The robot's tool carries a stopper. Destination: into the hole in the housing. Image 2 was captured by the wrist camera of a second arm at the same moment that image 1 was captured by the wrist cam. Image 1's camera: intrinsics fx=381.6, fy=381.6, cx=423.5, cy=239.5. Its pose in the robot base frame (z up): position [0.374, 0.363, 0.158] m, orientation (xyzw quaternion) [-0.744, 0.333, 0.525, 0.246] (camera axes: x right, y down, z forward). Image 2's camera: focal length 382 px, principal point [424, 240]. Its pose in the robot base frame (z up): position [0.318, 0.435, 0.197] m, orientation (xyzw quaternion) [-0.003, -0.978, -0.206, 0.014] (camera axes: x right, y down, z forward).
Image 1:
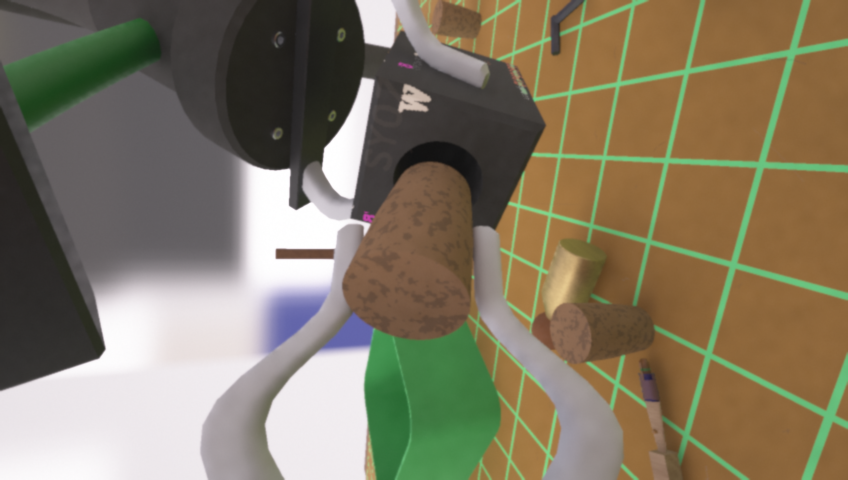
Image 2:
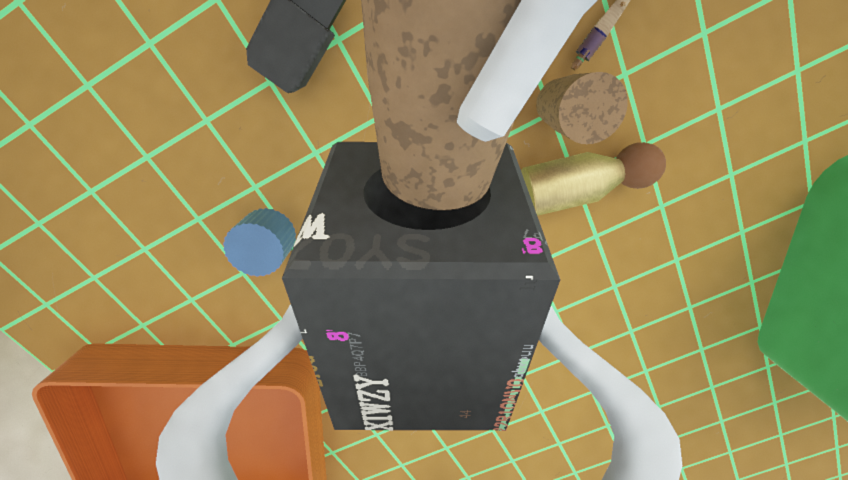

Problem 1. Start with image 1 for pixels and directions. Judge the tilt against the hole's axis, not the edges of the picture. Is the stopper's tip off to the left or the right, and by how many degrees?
The right, 6.0°
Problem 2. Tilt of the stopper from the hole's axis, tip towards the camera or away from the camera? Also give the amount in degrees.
2.0° towards
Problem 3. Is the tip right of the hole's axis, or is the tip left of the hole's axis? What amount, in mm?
1 mm left
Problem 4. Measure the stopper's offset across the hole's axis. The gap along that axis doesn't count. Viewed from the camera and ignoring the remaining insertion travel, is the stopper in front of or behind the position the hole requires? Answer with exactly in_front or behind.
behind
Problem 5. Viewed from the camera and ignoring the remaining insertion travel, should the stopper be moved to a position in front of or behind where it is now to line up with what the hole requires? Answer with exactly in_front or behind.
in_front
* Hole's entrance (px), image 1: [437, 183]
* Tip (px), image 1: [433, 195]
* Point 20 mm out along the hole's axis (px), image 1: [435, 220]
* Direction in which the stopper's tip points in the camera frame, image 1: [0.17, -0.64, 0.75]
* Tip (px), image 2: [436, 173]
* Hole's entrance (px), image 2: [427, 189]
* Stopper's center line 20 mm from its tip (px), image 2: [446, 80]
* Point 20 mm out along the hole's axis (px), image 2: [428, 99]
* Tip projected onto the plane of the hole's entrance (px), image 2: [435, 191]
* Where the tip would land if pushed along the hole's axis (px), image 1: [433, 187]
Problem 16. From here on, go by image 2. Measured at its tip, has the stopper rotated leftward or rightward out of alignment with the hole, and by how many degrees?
Leftward, 3.4°
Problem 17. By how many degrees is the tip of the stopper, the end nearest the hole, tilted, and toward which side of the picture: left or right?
3.4° to the left
